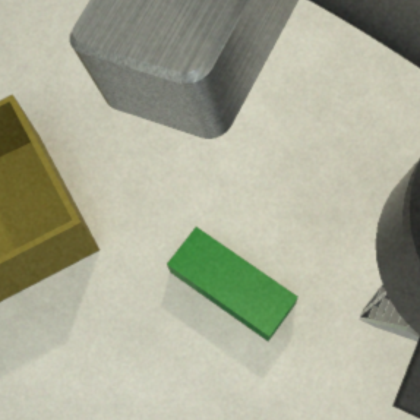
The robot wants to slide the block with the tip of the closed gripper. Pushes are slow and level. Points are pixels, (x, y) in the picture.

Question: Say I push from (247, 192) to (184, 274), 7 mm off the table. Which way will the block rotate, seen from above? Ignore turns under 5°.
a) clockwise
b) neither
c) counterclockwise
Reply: c
